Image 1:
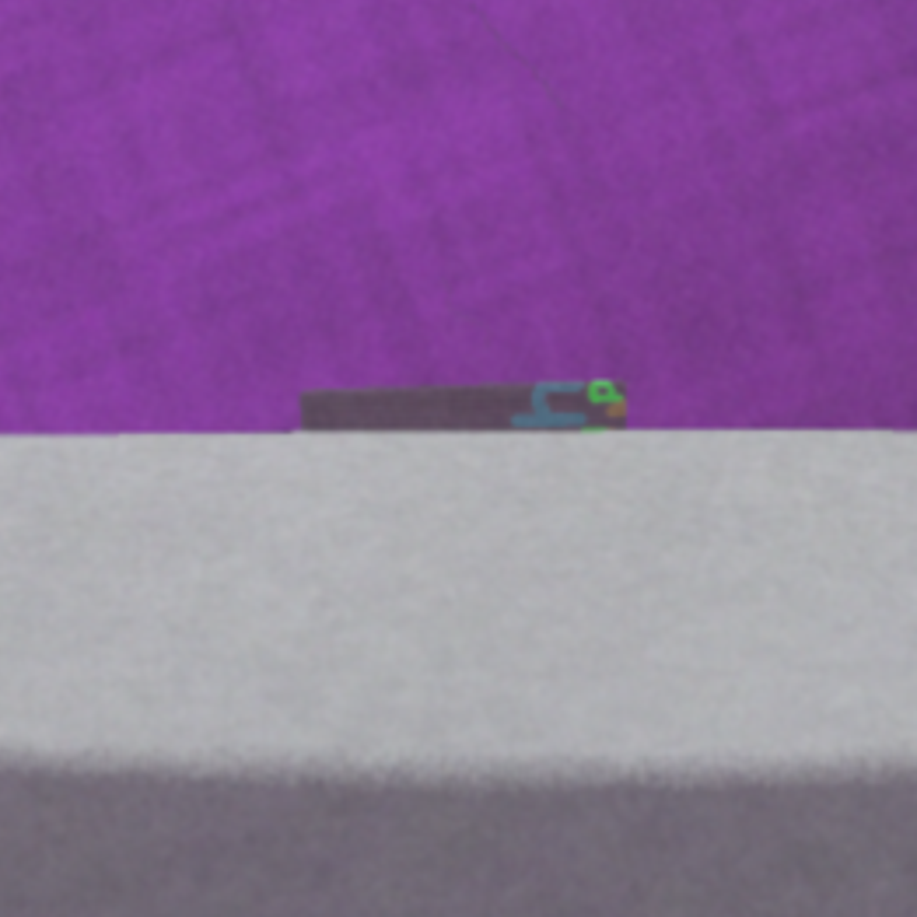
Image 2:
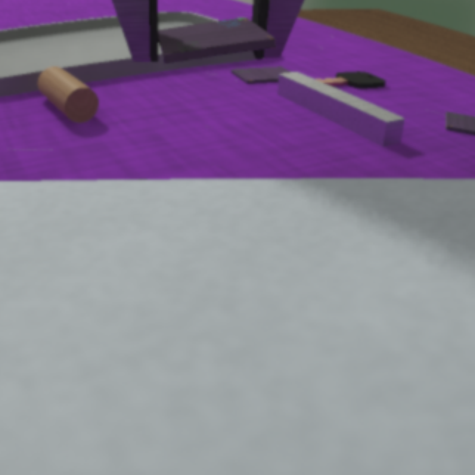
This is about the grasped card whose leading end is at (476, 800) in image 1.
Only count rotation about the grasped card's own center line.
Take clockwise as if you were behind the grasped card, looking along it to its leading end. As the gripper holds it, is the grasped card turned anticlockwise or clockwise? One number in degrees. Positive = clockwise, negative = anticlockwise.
7
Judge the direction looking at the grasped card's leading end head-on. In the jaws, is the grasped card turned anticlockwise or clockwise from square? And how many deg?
Anticlockwise, 7°
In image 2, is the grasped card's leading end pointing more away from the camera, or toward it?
Toward
